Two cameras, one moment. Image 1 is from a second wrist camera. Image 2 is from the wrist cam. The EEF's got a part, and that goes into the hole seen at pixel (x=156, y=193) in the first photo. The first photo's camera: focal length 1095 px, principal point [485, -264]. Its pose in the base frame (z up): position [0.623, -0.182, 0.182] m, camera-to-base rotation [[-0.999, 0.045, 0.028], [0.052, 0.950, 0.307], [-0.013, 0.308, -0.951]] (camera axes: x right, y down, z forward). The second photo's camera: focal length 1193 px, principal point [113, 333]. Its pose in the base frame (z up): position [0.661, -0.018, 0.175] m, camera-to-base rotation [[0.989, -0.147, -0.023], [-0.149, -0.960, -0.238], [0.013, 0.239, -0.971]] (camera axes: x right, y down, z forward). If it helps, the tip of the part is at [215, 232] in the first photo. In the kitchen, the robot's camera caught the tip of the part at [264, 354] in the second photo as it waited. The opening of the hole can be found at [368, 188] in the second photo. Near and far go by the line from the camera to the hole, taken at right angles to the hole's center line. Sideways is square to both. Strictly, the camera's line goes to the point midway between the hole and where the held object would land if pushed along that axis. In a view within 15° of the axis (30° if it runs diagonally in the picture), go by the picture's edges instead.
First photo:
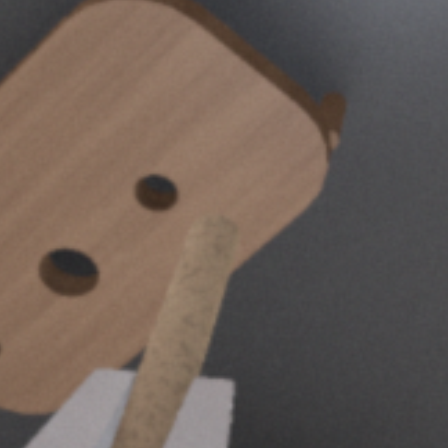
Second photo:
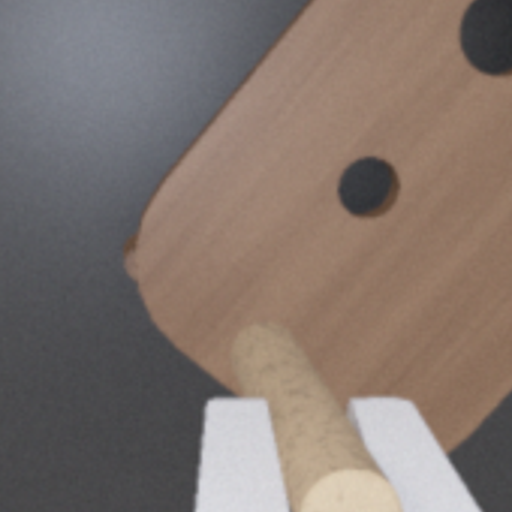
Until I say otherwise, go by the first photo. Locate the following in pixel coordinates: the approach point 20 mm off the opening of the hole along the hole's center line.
[120, 277]

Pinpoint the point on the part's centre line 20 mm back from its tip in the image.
[180, 337]

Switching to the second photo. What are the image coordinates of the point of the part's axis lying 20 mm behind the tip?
[291, 405]

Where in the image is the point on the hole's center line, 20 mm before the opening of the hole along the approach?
[406, 208]

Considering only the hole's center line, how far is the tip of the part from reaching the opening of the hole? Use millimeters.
25.5 mm

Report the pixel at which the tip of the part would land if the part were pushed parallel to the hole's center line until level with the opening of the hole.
[239, 306]

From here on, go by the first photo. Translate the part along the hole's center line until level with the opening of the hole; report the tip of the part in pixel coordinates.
[250, 128]

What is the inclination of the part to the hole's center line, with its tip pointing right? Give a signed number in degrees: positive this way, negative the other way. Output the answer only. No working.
0

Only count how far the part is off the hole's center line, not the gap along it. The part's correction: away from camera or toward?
Away from the camera.

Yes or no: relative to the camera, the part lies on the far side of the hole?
No

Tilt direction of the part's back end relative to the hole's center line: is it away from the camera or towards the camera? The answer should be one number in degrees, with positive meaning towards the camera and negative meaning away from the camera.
0

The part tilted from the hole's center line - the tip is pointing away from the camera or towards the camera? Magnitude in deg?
0°

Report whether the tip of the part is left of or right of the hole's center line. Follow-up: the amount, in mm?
11.8 mm right
